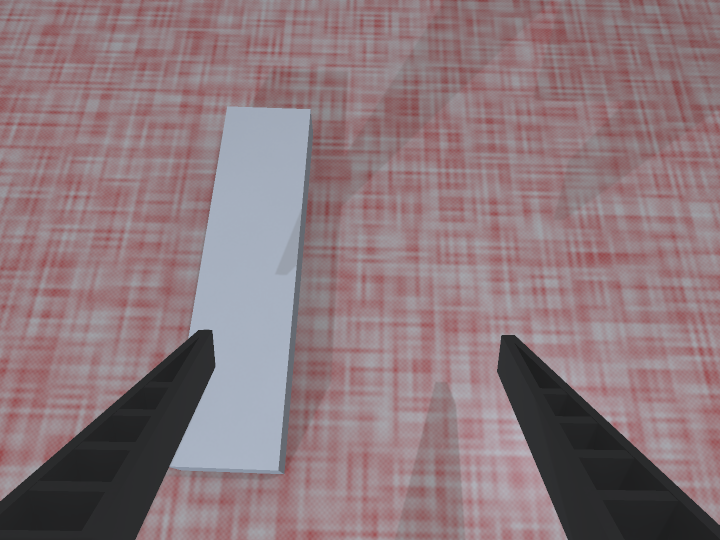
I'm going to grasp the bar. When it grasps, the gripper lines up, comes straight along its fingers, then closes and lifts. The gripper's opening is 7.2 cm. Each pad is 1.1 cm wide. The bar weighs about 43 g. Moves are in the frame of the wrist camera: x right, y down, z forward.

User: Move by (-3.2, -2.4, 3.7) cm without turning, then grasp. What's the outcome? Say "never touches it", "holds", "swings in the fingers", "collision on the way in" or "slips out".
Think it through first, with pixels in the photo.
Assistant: Open fingertips: (144, 256) and (369, 260)
Their height above the table: 0.9 cm
Way in: clear.
The fingers overlap it by 1.2 cm from their tips.
Width at the pads: 2.8 cm
Once gripped, the pads press on it head-on.
Weight: about 43 g
Center of mass: (252, 271)
The pads can hold that.
Answer: holds
